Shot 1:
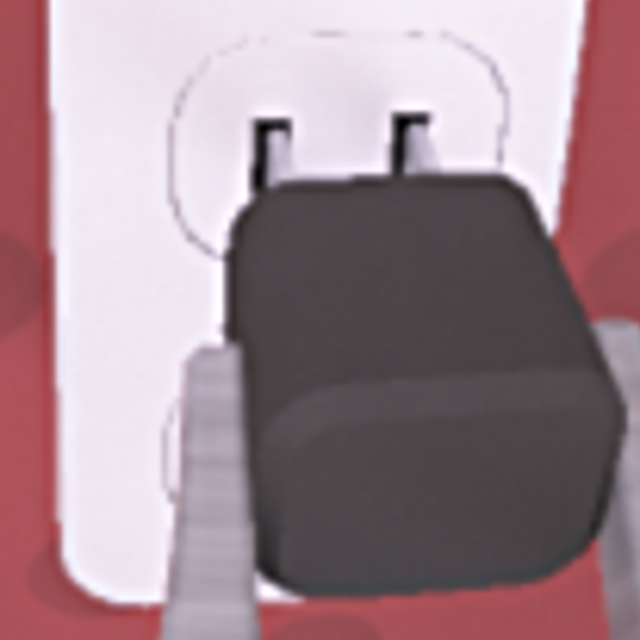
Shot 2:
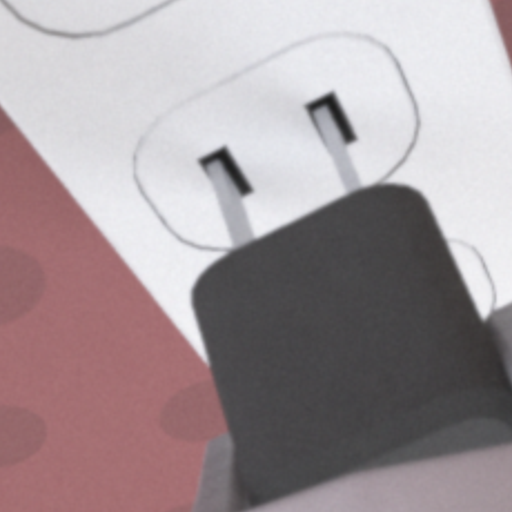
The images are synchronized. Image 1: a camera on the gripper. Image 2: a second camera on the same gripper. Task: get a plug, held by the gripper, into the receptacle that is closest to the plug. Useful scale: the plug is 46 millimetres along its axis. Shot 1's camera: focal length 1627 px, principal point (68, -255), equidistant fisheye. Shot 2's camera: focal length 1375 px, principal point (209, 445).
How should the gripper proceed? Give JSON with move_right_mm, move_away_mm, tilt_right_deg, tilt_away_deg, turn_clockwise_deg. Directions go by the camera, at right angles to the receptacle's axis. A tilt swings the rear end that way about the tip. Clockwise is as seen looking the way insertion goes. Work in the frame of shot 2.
{"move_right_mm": 0.5, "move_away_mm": -0.1, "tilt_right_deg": 0, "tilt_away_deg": 0, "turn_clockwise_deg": 0}
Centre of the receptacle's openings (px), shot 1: (339, 154)
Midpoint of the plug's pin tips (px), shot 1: (345, 155)
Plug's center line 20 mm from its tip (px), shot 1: (381, 284)
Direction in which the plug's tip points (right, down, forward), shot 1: [0.00, -0.29, 0.96]
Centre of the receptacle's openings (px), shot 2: (278, 149)
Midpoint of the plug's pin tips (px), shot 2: (275, 152)
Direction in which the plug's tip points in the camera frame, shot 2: [-0.23, -0.79, 0.57]
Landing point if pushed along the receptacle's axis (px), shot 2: (274, 151)
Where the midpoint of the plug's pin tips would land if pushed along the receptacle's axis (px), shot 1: (344, 154)
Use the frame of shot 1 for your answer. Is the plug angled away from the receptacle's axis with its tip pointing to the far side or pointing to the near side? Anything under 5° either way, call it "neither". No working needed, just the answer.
neither
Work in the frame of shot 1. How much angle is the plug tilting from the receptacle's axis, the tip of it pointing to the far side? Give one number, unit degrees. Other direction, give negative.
0
